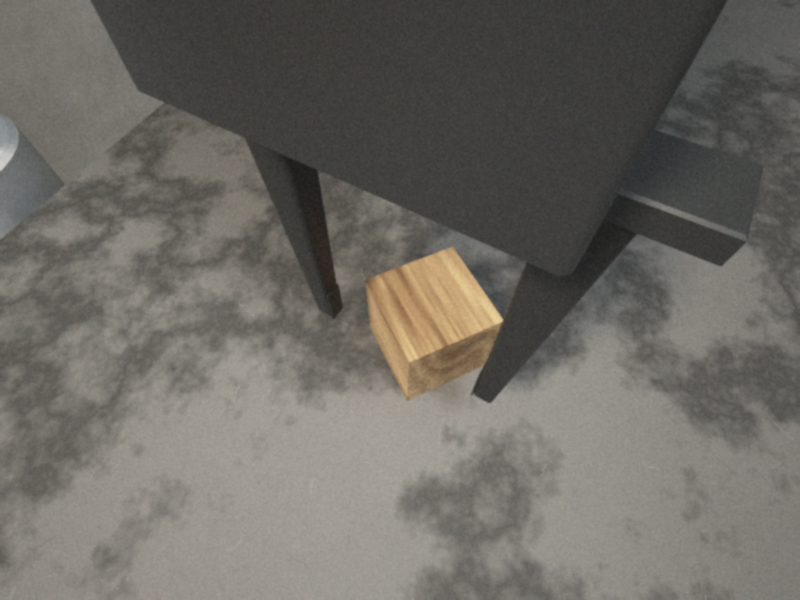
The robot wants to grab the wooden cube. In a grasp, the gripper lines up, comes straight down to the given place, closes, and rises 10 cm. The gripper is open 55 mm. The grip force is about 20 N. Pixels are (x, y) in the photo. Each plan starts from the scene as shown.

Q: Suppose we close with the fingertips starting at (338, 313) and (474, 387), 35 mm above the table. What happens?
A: It slips out as the fingers close.

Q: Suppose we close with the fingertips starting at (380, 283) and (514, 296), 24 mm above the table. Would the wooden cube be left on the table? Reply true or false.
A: true
